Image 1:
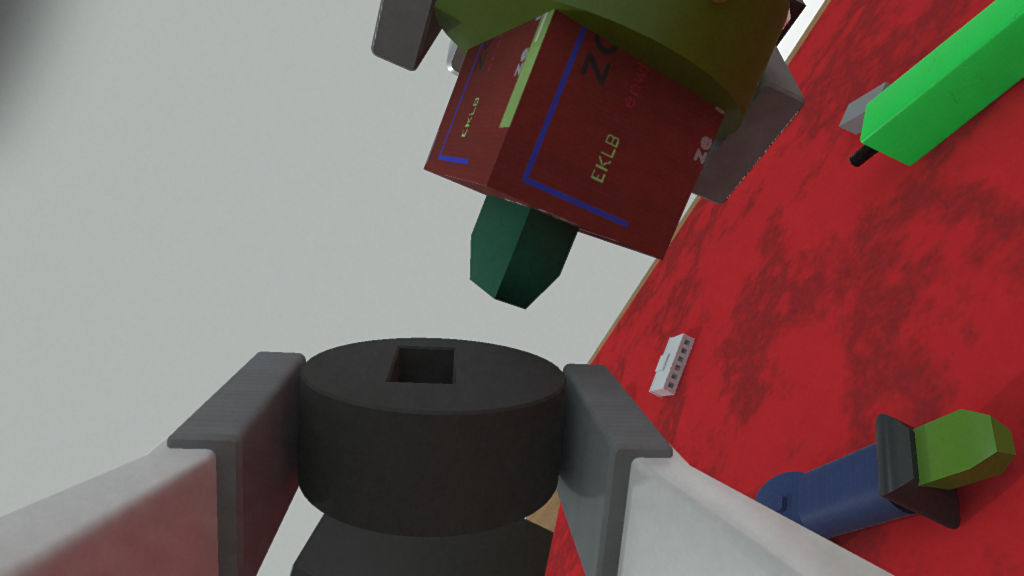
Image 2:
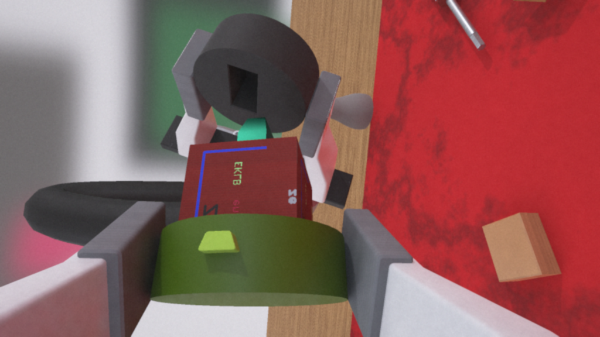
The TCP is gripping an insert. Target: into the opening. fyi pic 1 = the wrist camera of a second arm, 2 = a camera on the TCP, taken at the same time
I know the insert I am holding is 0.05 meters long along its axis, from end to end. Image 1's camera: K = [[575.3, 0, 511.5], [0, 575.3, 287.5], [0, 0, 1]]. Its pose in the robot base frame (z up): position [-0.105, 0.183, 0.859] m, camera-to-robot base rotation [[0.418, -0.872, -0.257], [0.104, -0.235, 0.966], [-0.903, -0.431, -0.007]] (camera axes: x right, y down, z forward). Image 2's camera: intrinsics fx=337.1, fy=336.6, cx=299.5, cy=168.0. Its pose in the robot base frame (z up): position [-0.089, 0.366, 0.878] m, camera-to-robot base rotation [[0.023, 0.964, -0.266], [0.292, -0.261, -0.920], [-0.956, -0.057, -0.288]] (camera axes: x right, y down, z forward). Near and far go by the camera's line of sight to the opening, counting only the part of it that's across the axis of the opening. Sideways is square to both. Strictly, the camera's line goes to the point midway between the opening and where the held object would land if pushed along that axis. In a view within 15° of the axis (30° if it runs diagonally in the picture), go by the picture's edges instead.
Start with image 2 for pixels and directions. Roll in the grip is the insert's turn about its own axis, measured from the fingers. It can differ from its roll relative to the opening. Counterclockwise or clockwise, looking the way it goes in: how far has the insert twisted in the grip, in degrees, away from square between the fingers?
counterclockwise, 16 degrees
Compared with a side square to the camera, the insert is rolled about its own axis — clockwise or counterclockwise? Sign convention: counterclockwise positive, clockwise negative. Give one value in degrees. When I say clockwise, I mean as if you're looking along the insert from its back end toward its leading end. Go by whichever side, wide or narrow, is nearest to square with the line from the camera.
16
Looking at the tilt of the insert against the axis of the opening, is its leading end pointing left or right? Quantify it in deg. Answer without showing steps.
left, 17°
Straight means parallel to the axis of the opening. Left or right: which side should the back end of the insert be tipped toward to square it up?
Left
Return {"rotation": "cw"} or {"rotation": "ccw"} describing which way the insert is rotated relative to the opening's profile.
{"rotation": "ccw"}
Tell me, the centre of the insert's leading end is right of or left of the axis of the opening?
right
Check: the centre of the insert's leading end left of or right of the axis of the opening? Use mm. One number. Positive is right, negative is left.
10
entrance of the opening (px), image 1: (425, 362)
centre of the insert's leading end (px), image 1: (496, 293)
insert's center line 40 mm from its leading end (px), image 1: (595, 45)
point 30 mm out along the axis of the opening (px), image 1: (435, 166)
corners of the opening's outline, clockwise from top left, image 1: (400, 345), (454, 348), (456, 383), (388, 381)
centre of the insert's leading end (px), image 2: (261, 128)
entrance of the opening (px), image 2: (243, 91)
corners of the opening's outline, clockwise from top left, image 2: (228, 65), (257, 74), (256, 113), (231, 105)
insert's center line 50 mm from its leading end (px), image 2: (252, 301)
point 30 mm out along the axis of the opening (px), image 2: (204, 168)
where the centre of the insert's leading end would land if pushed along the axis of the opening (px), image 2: (273, 101)
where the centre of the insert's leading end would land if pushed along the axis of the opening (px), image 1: (491, 365)
